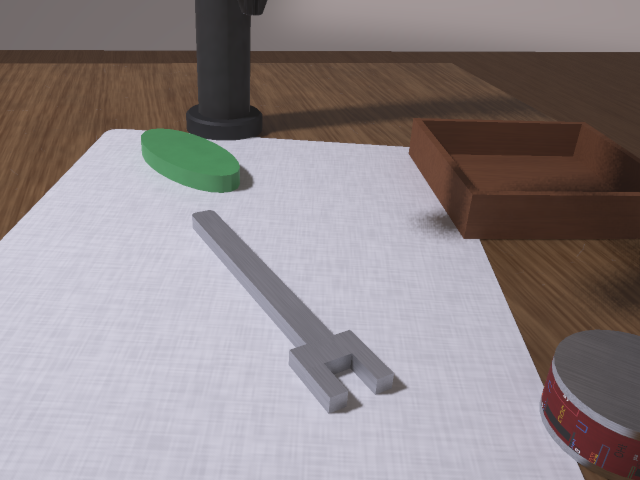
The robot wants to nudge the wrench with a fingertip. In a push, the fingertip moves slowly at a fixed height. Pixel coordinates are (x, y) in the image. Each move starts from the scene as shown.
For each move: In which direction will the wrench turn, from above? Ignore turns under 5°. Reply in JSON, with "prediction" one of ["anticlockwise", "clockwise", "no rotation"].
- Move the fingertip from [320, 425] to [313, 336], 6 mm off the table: {"prediction": "anticlockwise"}
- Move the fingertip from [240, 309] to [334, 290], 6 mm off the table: {"prediction": "anticlockwise"}
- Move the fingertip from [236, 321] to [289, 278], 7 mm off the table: {"prediction": "no rotation"}
